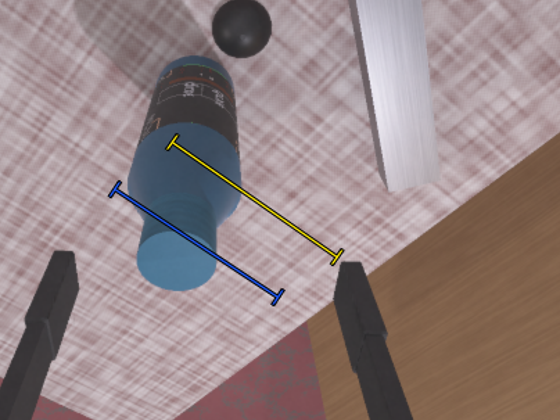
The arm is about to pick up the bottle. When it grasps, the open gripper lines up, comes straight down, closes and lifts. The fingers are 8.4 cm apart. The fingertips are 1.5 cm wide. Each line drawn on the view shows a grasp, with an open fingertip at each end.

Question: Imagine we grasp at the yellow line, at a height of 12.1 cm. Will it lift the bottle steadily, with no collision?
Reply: No
